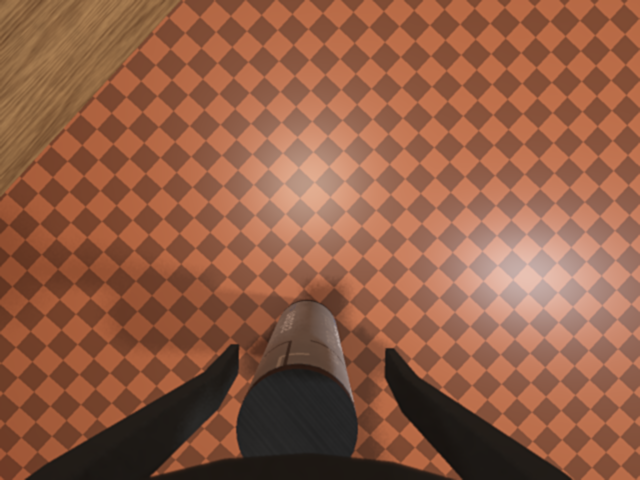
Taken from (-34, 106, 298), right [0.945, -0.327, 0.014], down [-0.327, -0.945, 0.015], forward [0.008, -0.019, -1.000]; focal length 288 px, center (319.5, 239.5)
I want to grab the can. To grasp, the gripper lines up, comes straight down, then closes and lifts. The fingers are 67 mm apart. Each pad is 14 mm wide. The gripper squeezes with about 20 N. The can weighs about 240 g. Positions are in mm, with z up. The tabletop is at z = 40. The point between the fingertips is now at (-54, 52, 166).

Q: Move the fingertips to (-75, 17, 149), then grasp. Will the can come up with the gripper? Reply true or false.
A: true

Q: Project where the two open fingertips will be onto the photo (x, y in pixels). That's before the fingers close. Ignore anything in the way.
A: (232, 421) and (361, 424)
